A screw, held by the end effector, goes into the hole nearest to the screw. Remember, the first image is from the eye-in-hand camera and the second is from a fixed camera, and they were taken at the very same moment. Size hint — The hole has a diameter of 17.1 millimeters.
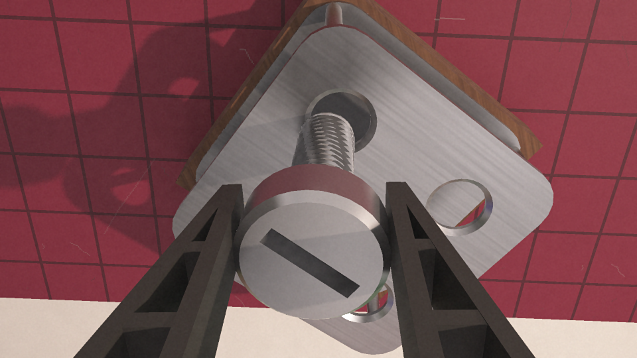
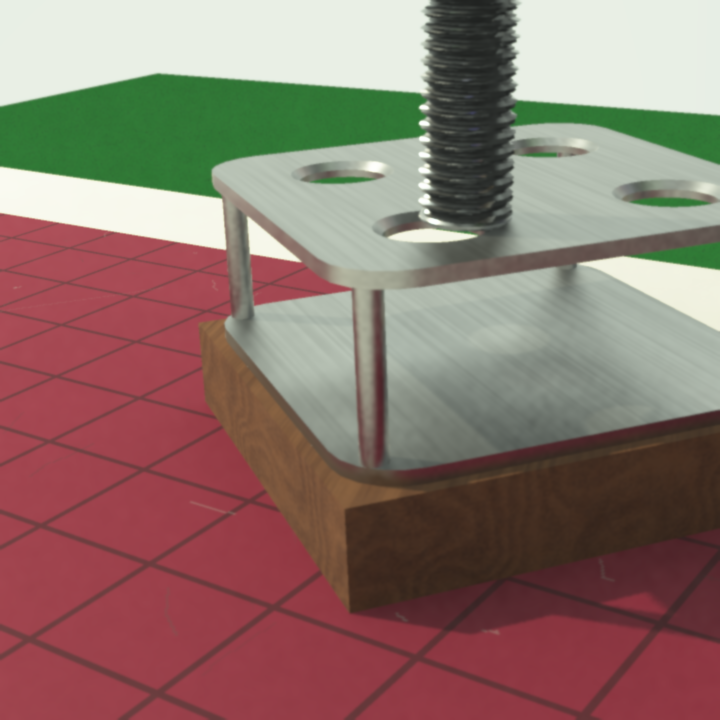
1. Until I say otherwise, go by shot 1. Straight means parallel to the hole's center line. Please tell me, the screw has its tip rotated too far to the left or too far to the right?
Too far to the right.
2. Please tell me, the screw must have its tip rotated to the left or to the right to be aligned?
To the left.
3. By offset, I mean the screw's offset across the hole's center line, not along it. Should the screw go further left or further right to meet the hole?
right
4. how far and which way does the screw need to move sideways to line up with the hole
3.9 mm right
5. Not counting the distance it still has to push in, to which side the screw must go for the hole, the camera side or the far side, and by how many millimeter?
To the camera side, 4.1 mm.
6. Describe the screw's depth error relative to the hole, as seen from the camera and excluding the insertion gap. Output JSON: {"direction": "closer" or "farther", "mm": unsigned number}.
{"direction": "farther", "mm": 4.1}
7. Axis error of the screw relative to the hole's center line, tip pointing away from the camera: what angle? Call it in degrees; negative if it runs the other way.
0
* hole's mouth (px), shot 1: (340, 123)
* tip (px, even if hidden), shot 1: (326, 137)
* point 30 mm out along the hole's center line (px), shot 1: (342, 172)
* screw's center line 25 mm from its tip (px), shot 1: (321, 179)
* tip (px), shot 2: (465, 219)
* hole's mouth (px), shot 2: (433, 225)
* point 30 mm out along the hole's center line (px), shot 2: (429, 40)
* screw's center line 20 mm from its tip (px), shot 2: (468, 98)
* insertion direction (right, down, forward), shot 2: [0.04, 0.93, 0.36]
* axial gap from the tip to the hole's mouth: 0.4 mm
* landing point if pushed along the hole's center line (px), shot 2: (465, 221)
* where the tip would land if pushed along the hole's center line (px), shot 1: (326, 136)
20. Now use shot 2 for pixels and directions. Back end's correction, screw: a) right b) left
b
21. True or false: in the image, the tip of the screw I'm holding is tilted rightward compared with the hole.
False
